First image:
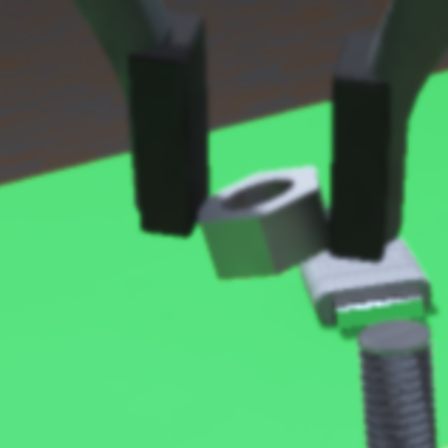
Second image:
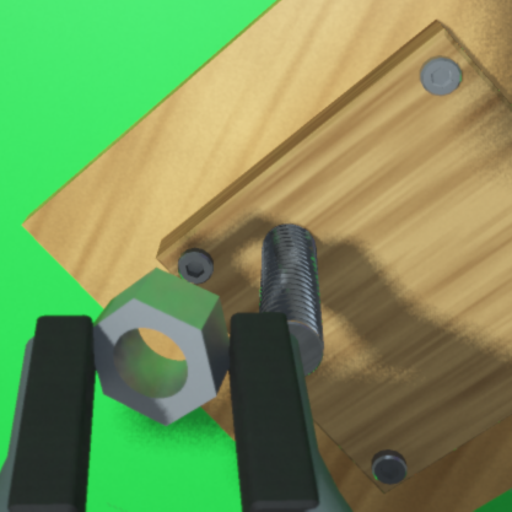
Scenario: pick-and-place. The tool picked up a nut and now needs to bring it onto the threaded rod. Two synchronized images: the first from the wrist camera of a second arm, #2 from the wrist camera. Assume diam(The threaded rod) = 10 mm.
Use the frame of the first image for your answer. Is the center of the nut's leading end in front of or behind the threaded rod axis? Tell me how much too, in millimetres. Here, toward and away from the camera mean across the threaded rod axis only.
11 mm behind

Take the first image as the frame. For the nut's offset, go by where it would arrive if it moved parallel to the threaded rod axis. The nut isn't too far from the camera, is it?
Yes, it is.

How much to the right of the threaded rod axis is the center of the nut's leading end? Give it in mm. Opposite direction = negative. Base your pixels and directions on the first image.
-14

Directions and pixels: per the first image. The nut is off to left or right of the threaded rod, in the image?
Left

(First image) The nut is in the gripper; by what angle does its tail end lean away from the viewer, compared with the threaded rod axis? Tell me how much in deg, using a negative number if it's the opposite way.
2

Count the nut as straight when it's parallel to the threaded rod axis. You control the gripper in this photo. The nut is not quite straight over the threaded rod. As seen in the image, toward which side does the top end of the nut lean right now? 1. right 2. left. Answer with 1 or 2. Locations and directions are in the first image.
2
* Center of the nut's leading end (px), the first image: [276, 252]
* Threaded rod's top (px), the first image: [394, 334]
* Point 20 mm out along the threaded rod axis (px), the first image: [384, 186]
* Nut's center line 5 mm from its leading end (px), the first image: [265, 218]
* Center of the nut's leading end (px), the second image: [171, 327]
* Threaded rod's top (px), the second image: [290, 351]
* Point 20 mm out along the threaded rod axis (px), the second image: [291, 445]
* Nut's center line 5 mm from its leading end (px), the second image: [159, 347]
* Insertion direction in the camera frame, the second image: [0.13, -0.27, 0.95]
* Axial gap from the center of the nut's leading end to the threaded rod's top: 8 mm
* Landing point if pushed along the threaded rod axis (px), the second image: [179, 296]
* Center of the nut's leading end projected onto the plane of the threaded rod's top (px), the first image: [282, 309]
